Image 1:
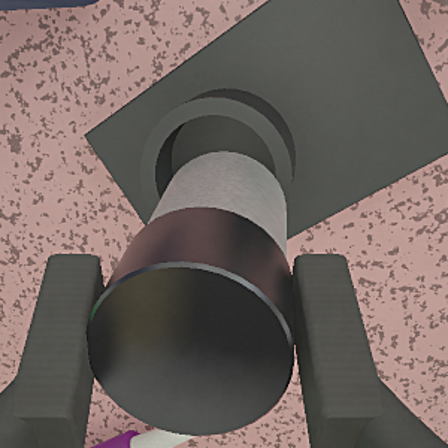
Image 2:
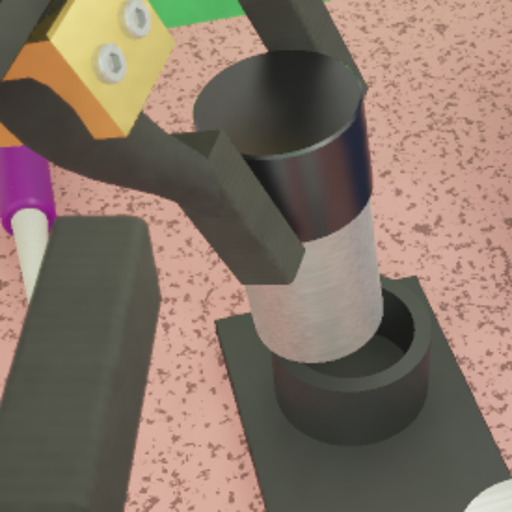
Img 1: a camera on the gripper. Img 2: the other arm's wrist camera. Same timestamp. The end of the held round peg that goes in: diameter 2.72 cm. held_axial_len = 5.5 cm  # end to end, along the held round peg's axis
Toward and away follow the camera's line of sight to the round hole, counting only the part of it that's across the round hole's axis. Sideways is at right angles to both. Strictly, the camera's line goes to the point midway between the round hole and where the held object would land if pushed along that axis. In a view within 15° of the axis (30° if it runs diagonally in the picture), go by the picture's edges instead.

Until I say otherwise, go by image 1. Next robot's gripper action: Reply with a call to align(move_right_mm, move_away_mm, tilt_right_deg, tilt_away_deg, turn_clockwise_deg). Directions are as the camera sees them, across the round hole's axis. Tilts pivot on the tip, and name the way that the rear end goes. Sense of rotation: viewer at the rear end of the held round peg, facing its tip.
align(-5.8, -3.3, -5, -2, 0)

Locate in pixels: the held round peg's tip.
(224, 213)

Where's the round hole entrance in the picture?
(214, 178)

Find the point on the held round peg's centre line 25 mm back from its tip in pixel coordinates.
(211, 262)

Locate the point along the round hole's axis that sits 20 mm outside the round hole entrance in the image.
(197, 203)

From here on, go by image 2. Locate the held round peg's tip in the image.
(318, 311)

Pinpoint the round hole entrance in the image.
(350, 328)

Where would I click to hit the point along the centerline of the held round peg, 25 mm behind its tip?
(302, 227)

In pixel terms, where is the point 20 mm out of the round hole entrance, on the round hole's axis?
(348, 261)

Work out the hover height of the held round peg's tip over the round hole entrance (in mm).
7.0

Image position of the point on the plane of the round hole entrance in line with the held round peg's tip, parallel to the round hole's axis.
(319, 333)

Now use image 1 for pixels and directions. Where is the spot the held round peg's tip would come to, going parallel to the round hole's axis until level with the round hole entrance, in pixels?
(228, 204)
